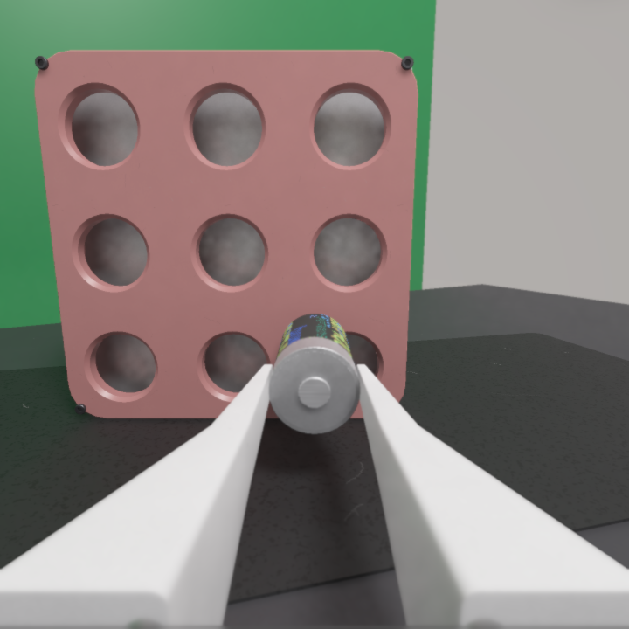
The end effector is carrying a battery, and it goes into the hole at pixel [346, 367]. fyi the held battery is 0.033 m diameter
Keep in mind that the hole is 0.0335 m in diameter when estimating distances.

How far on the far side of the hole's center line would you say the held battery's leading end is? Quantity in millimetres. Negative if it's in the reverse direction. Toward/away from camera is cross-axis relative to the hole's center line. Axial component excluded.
-13.9

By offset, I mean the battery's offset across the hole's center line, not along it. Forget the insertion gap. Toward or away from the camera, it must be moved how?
Away from the camera

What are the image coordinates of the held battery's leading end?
(314, 346)

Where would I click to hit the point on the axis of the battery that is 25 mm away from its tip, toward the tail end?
(314, 361)

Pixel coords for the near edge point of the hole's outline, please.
(342, 335)

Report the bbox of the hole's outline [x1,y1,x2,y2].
[313, 335, 379, 398]

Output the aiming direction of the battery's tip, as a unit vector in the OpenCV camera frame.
[0.00, -0.20, 0.98]

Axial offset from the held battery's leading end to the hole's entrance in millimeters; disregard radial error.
3.1 mm

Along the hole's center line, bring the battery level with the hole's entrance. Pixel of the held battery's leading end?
(314, 344)

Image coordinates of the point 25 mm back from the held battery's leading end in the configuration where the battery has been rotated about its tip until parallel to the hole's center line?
(314, 361)
